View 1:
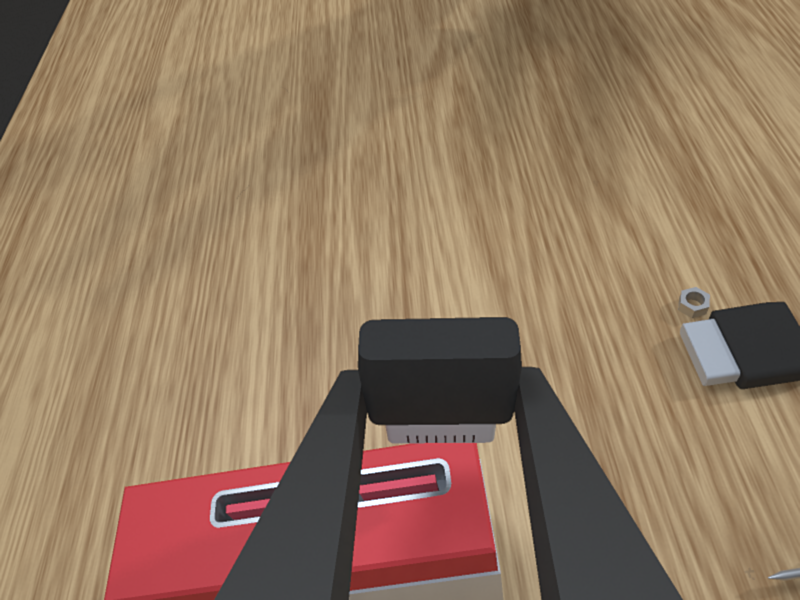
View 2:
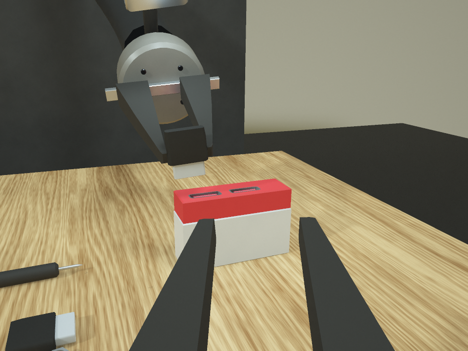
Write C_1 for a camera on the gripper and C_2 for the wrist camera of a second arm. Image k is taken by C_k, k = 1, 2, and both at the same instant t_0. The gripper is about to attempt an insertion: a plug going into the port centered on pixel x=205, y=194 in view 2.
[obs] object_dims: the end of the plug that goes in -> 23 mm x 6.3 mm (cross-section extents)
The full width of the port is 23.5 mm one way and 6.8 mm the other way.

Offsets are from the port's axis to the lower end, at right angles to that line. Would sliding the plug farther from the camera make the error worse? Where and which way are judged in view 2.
No
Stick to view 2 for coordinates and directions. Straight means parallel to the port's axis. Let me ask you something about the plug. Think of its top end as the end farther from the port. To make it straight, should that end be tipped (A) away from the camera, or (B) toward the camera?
A
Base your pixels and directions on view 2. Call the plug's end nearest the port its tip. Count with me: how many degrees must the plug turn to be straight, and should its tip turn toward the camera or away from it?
2 degrees, toward the camera.
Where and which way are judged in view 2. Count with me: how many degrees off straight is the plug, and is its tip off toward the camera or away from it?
2 degrees, away from the camera.
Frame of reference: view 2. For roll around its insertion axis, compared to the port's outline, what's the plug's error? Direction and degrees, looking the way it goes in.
Clockwise 6°
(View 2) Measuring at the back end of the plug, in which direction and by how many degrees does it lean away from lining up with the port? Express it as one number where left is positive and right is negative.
+5°
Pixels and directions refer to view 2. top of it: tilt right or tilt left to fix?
right
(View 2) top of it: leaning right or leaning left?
left
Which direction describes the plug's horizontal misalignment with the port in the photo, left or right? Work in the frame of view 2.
Left
